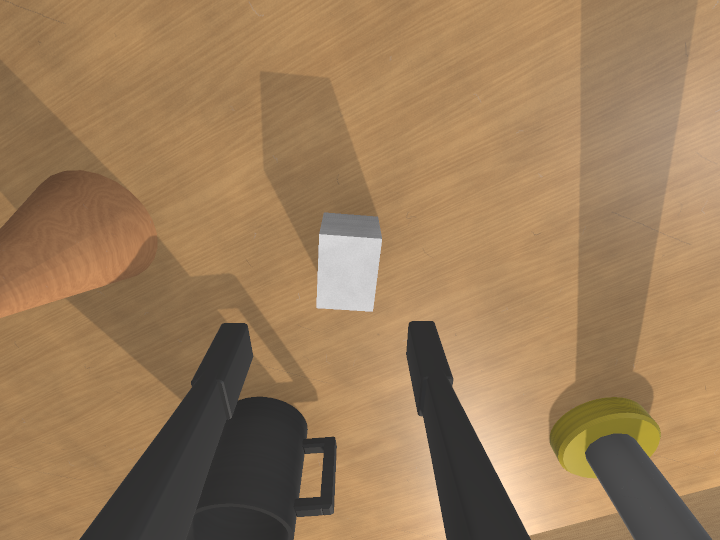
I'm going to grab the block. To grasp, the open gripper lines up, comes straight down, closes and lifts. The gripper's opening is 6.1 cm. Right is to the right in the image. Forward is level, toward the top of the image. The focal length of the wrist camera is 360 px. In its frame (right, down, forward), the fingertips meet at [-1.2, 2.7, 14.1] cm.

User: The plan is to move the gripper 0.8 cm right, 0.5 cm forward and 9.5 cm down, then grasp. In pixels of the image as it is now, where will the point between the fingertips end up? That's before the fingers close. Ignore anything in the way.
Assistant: [350, 234]

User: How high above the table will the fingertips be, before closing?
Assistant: 2.0 cm

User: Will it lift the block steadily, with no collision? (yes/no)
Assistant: yes
